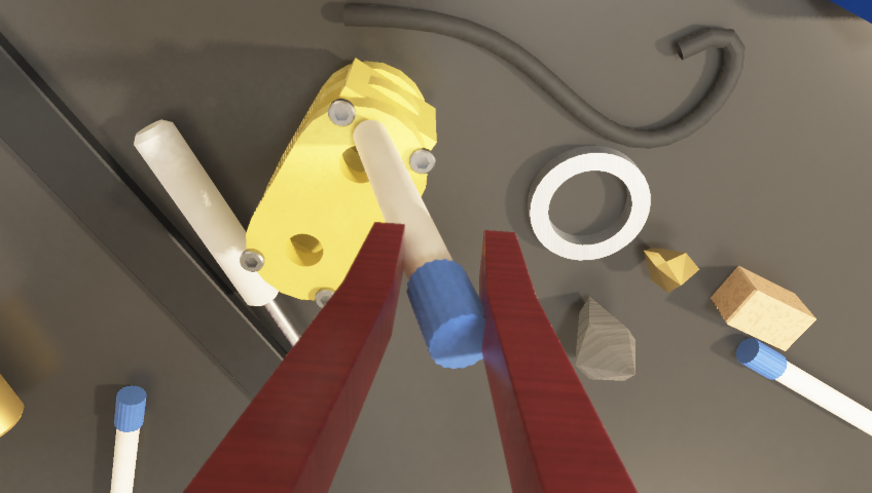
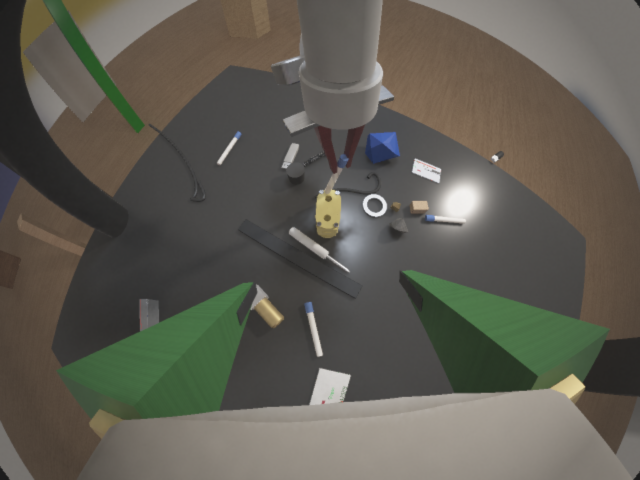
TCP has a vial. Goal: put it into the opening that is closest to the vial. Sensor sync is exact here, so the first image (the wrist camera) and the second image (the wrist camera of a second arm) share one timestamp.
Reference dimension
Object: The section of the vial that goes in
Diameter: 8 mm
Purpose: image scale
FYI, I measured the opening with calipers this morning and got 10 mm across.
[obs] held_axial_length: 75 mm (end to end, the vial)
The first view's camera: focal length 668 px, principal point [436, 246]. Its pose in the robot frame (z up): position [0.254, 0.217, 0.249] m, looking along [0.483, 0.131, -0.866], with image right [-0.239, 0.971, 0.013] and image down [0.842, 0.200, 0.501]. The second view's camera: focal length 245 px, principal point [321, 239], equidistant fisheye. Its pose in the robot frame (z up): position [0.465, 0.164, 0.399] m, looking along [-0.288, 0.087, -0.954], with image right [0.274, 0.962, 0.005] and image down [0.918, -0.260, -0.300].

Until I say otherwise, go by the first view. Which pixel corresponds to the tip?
[369, 134]
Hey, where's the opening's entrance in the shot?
[359, 164]
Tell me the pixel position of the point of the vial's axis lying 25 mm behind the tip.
[391, 183]
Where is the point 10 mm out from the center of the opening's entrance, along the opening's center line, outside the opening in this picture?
[356, 181]
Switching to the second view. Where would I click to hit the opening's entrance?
[328, 198]
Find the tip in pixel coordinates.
[327, 191]
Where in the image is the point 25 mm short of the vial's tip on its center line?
[332, 181]
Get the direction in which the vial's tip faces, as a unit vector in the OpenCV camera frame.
[-0.24, 0.36, 0.90]
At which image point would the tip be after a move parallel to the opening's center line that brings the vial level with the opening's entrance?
[327, 192]
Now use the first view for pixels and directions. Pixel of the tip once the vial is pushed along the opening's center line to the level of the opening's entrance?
[370, 130]
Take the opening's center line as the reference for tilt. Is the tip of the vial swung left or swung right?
It's swung left.
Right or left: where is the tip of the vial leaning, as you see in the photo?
left
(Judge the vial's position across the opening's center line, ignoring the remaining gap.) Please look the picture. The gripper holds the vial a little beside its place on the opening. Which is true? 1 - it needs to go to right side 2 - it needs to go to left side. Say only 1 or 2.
2
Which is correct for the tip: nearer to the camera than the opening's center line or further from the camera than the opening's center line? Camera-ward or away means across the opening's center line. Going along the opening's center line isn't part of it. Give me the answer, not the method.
Nearer
